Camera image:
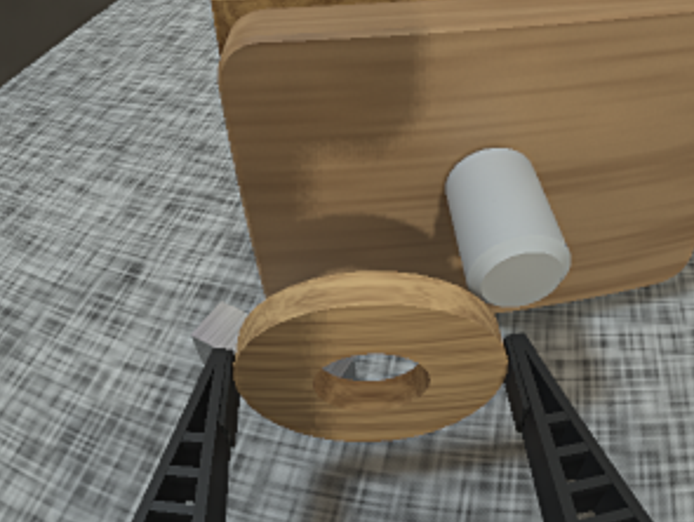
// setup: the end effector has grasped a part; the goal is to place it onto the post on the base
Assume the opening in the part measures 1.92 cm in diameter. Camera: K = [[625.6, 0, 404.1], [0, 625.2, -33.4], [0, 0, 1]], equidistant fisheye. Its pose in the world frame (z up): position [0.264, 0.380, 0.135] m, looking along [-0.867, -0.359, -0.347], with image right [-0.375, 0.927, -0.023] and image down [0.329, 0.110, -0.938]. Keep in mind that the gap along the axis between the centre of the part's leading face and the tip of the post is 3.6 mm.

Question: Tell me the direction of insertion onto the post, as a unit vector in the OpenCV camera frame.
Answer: [-0.09, -0.34, 0.93]

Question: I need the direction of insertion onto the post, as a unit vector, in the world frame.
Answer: [-0.89, -0.46, 0.00]

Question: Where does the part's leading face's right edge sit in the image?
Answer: (499,331)

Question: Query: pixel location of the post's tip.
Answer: (522,281)

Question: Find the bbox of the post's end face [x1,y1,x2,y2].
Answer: [480, 252, 563, 307]

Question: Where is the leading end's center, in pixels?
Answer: (369,353)

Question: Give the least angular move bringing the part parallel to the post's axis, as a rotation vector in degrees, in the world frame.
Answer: [0, 0, 0]

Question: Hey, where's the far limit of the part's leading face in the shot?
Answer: (390,411)

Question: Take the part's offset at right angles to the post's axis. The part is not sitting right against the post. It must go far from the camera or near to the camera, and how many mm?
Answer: Near to the camera, by 8.2 mm.

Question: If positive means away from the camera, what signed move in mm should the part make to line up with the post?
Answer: -8.2 mm

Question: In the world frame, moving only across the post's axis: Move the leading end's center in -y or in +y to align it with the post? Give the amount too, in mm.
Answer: 23.4 mm +y

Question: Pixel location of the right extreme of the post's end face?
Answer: (563,271)

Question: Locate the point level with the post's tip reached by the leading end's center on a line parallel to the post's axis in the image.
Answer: (368,337)

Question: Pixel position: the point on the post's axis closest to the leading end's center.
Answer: (527,296)

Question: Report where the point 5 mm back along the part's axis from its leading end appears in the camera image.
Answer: (371,376)
